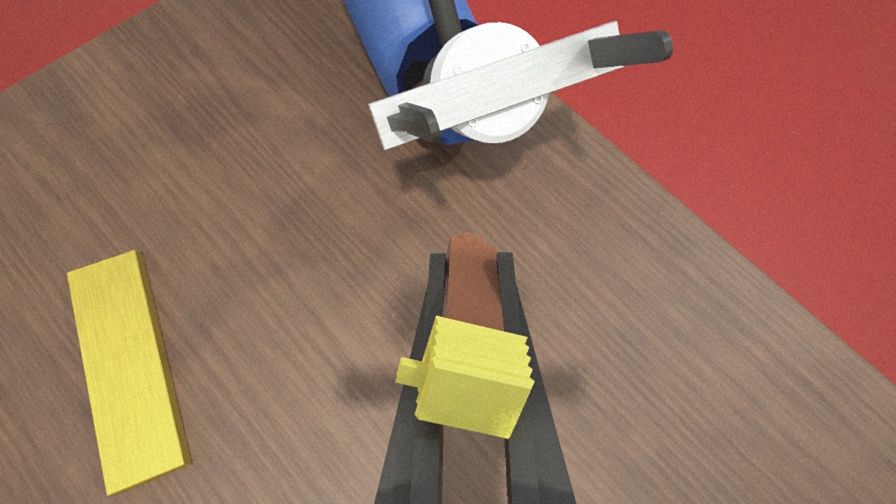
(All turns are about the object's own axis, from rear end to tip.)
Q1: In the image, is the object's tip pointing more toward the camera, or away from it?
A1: away
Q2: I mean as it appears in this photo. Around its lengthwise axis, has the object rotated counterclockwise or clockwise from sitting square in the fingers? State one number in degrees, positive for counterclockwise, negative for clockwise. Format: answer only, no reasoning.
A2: -16
